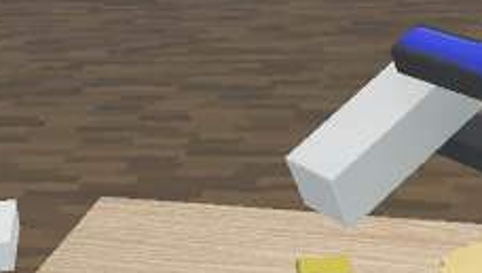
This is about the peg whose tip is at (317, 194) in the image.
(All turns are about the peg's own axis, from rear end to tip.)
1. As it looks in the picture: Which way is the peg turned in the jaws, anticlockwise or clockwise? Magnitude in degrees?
3.4° clockwise
